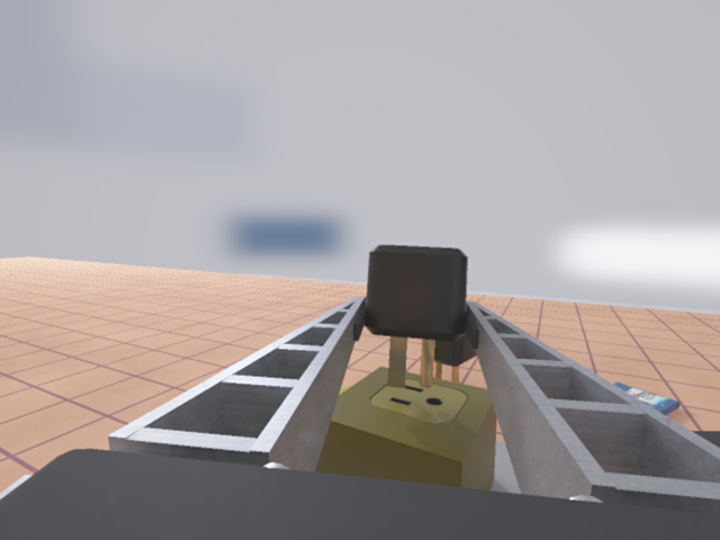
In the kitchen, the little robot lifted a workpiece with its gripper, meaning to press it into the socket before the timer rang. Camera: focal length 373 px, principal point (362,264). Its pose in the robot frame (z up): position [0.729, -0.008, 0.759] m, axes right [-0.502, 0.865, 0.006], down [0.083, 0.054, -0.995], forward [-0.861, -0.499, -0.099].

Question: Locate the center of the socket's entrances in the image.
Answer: (419,397)

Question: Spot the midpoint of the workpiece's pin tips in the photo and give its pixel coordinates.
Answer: (410,384)

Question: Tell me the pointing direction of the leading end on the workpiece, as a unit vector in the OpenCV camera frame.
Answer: [-0.07, 0.99, -0.08]

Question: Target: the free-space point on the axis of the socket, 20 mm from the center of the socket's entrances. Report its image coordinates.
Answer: (420,346)

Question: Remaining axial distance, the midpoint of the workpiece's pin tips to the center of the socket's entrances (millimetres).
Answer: 5.5 mm

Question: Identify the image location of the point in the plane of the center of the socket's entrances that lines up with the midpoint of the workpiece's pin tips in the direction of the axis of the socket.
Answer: (410,398)

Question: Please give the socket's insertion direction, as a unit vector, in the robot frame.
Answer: [0.00, 0.00, -1.00]

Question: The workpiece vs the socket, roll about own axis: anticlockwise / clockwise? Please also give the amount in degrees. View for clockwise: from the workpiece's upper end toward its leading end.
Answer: anticlockwise, 23°

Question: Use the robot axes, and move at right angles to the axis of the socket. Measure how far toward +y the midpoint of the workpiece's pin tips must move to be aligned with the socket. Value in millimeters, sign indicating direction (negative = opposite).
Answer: 2.8

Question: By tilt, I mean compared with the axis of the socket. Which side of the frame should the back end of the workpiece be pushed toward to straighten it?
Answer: Left

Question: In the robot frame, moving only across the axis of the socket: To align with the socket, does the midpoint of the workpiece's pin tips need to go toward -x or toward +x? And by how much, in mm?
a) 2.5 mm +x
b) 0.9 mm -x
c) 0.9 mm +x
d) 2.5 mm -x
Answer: d

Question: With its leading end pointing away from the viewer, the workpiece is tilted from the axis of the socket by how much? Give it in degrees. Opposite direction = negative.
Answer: -11

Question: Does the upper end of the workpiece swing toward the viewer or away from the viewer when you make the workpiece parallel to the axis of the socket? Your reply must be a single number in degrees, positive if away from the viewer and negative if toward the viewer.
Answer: -11

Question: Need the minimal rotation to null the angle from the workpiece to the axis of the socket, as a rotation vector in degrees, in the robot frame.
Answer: [-2, 11, 0]

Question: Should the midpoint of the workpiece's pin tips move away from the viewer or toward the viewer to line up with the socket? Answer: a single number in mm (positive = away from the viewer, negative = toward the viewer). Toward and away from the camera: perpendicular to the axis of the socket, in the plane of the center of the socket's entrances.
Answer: 1.3

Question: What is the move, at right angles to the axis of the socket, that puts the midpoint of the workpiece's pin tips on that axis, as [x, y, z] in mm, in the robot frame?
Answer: [-2.5, 2.8, 0.0]
